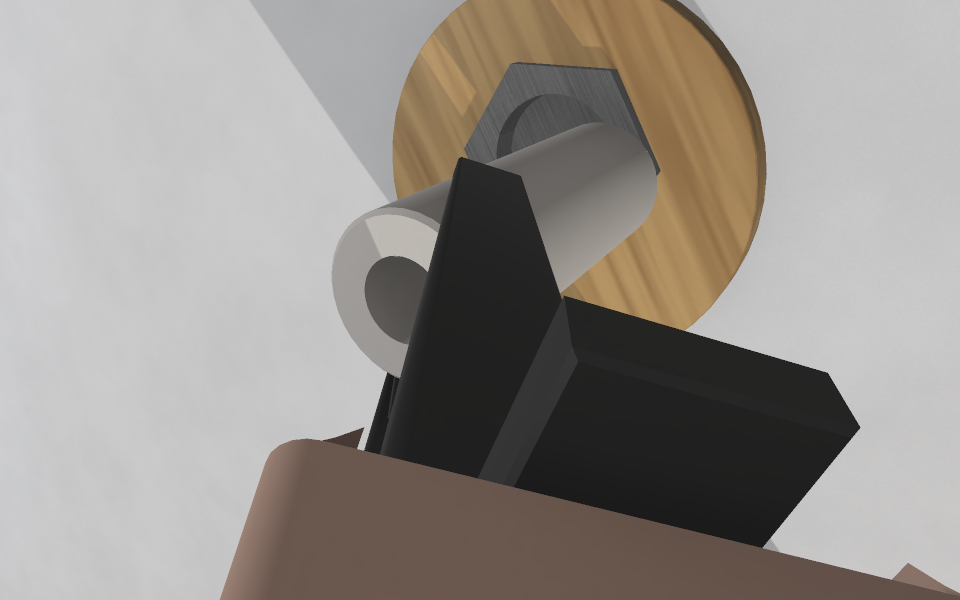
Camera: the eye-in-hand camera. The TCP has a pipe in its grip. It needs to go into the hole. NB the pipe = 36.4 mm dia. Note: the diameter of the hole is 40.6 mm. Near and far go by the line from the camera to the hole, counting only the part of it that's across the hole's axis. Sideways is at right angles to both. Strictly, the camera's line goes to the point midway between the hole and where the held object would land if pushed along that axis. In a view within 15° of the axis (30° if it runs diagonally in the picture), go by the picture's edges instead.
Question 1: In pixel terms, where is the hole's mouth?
[553, 160]
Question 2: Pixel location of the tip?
[598, 183]
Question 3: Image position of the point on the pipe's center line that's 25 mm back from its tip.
[566, 202]
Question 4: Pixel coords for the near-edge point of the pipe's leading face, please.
[650, 157]
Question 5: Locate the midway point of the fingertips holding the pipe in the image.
[456, 256]
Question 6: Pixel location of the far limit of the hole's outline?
[504, 187]
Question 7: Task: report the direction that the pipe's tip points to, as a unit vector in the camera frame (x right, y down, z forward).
[0.48, -0.34, 0.81]
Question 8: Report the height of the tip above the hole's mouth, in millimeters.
1.3
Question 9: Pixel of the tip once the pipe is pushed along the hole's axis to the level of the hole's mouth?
[599, 182]
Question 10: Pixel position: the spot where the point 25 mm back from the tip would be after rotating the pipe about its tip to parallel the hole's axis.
[566, 202]
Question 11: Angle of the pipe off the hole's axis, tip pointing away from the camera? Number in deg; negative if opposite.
0
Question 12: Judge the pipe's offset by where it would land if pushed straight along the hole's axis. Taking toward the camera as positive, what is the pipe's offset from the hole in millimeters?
10.6 mm
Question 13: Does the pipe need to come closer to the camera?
No.
